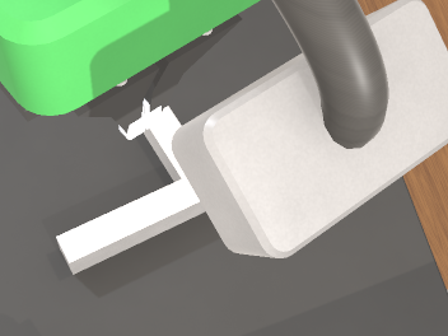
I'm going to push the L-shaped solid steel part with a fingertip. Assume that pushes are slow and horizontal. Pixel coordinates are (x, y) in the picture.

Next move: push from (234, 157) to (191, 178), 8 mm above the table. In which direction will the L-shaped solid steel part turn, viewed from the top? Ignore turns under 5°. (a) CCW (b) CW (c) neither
c

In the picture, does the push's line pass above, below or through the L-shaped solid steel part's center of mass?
Through it

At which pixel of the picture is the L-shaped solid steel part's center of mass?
(153, 194)

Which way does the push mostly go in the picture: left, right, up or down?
left
